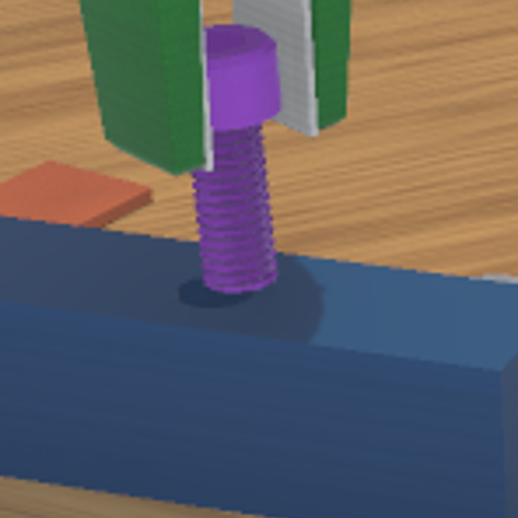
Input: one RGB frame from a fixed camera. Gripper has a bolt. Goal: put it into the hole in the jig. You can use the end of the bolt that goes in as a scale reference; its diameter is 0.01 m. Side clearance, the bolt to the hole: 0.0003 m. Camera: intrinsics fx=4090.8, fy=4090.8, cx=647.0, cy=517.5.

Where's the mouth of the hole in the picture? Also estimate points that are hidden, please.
(215, 291)
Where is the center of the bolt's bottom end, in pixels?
(241, 279)
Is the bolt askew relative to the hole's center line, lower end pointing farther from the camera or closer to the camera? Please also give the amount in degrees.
closer, 1.7°
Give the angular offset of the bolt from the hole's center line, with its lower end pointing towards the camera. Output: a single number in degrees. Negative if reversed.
1.7
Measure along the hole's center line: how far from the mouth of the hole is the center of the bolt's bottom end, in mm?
2.4 mm
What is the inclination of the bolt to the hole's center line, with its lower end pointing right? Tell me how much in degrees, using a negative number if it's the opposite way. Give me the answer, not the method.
2.2
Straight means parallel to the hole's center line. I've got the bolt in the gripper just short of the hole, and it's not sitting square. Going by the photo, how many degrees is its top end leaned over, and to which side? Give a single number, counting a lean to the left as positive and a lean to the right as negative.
2.2°
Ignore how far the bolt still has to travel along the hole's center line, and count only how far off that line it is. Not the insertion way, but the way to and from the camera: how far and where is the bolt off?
2.3 mm too close to the camera
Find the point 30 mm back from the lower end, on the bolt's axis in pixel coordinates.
(216, 61)
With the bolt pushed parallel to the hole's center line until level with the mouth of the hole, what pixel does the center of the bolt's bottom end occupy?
(242, 296)
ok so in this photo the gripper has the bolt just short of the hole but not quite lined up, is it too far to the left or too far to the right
too far to the right
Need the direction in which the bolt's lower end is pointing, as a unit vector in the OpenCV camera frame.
[0.06, 0.90, 0.43]
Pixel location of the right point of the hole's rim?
(255, 288)
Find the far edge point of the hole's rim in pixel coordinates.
(214, 275)
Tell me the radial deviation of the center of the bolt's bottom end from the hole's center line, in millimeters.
4.1 mm
